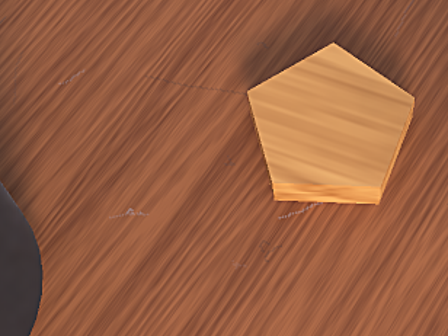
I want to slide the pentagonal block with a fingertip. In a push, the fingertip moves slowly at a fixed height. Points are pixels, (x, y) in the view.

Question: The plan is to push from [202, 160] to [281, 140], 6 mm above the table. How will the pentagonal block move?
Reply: It slides along with almost no turn.
